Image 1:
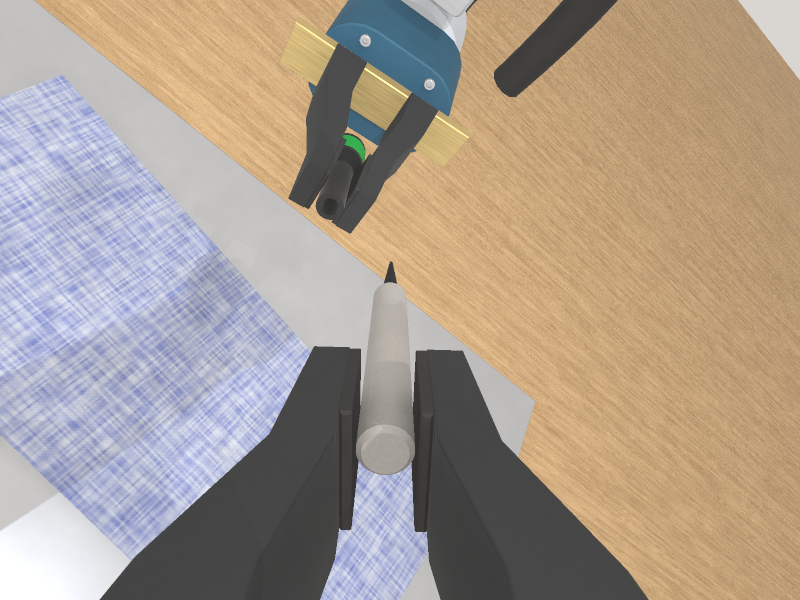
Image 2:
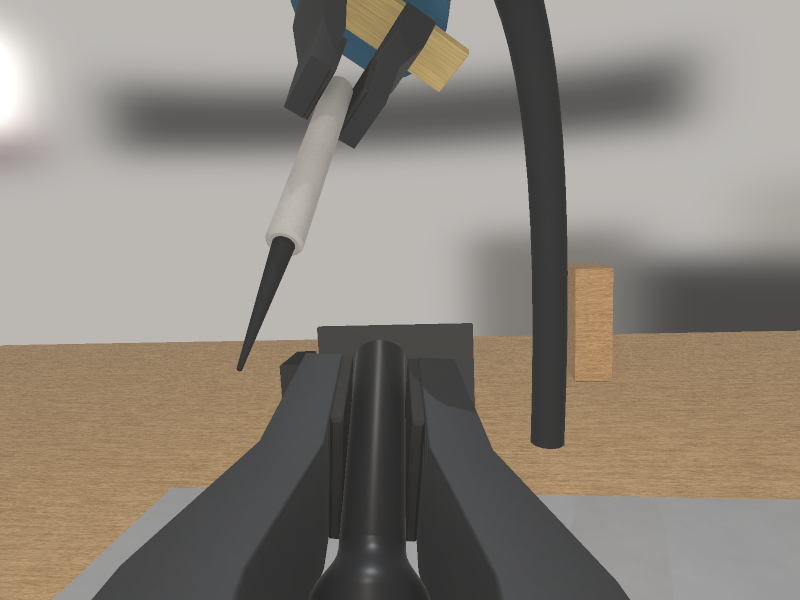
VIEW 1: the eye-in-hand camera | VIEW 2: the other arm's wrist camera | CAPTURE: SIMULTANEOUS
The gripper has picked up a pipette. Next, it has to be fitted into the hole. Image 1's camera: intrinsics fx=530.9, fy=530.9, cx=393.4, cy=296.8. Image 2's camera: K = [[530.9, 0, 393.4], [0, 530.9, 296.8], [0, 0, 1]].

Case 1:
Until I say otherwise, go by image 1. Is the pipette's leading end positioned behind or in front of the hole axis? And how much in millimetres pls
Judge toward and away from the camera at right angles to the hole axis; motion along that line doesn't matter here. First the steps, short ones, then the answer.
Image 1: leading end at (391, 263), hole at (329, 206)
Image 2: leading end at (239, 369), hole at (380, 357)
Let g be the gap along the axis, d the offset away from image 1's camera, and s the offset to the right in image 1
s ≈ 25.7 mm
In image 1 it looks 12.7 mm out along the axis: 0.38 g + 0.91 d - 0.16 s = 12.7
In image 2 it looks -3.9 mm out along the axis: 0.73 g - 0.63 d + 0.26 s = -3.9
Solving: g = 1.1 mm, d = 18.0 mm
=> Behind, 18.0 mm
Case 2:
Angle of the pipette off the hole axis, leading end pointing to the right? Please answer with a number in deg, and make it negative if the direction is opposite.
1
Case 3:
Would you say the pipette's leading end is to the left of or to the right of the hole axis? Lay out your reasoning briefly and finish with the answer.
Leading end at (391, 263), hole at (329, 206)
Gap along the axis ≈ 1.2 mm
Pushed straight in, it lands at (391, 261)
Its miss has a component of 69.1 px to the right
Scale that way ≈ 2.69 px/mm
Offset = 69.1 / 2.69 = 25.7 mm
=> Right
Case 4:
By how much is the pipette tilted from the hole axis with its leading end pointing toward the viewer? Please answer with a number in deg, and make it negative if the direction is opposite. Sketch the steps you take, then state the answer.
If it were straight, the pipette would be seen about 27° from end-on
It's seen about 16° from end-on
Its rear end leans 27 - 16 = 11° toward the viewer, so its leading end points away from the viewer
=> -11
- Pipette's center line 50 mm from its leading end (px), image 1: (389, 309)
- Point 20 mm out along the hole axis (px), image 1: (322, 229)
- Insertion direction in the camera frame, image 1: [0.01, -0.52, 0.86]
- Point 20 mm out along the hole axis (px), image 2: (383, 295)
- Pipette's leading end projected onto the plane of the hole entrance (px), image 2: (237, 373)
